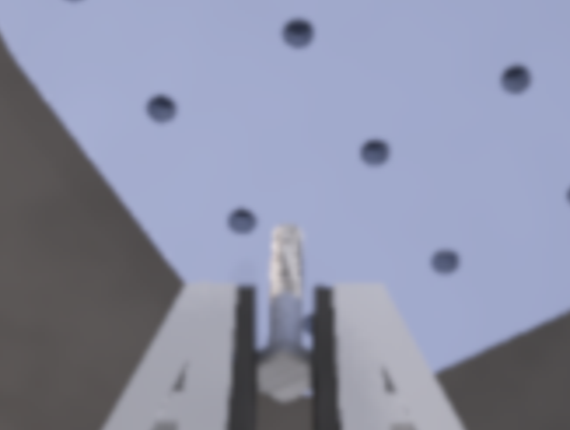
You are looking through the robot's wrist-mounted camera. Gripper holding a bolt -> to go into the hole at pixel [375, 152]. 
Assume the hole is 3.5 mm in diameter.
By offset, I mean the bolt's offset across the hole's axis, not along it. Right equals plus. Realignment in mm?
10 mm
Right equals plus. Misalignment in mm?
-10 mm
